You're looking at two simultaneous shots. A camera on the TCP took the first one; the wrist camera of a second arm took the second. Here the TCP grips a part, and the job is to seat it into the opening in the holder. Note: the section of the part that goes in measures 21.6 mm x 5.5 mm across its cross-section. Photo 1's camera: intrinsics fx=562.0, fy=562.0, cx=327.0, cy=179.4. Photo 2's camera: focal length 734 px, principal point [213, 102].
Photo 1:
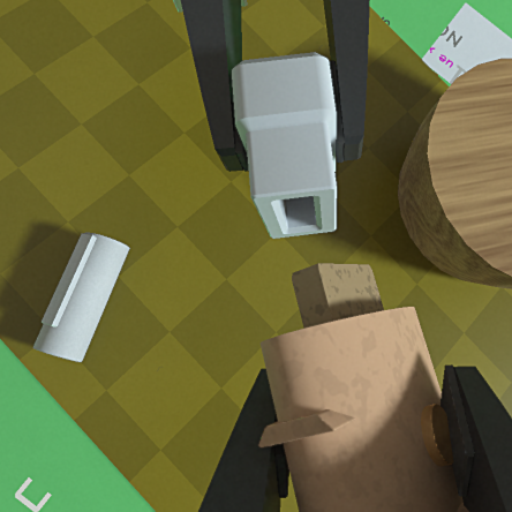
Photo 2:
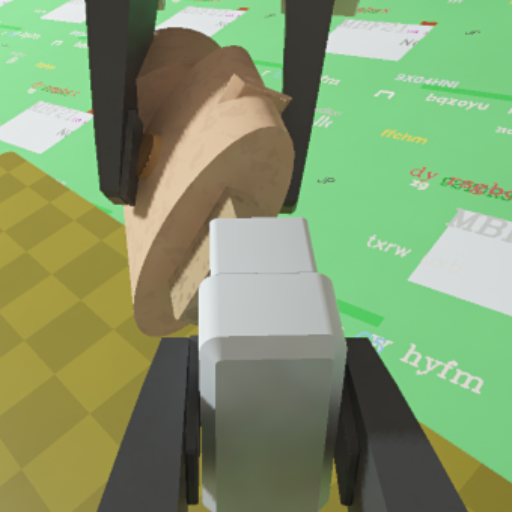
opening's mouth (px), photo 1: [299, 217]
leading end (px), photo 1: [333, 268]
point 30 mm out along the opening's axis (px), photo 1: [319, 396]
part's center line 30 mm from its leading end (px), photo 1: [382, 443]
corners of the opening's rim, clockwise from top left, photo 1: [277, 201], [313, 197], [317, 229], [287, 232]
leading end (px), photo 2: [220, 279]
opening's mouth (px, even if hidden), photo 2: [256, 295]
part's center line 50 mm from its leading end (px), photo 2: [181, 121]
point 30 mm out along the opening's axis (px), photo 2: [245, 175]
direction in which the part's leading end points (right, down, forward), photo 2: [0.16, 0.48, -0.86]
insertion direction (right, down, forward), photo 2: [0.02, 0.50, -0.87]
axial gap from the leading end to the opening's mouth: 0.90 cm
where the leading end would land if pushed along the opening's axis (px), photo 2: [222, 321]
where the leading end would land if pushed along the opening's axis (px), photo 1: [327, 220]
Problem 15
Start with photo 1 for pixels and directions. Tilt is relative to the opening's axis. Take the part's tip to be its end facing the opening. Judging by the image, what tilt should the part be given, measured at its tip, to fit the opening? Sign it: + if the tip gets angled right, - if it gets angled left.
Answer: 8.4°
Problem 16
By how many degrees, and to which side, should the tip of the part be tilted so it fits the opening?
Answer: 8.4° to the right
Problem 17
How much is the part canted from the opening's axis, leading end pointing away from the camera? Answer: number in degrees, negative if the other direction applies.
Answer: -0.8
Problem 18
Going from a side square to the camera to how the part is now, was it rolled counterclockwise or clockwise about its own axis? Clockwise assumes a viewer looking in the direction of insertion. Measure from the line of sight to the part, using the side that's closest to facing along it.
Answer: counterclockwise
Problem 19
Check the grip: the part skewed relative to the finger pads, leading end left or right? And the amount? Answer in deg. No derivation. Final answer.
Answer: left, 14.9°
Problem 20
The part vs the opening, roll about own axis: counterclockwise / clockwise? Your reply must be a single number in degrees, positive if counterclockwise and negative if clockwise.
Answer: 28.6
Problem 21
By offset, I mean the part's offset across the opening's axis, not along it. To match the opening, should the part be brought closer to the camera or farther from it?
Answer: Closer
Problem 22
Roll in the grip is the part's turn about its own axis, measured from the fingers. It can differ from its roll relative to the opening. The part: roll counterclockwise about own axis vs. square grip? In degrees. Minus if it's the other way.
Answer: 28.4
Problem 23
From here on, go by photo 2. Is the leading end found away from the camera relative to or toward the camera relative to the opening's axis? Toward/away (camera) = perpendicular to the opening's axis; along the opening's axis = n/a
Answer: away
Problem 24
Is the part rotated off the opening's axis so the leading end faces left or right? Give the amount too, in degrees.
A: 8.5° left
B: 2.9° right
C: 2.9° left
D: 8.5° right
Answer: D
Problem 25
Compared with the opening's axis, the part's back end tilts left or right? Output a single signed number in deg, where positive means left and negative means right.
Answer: 8.5
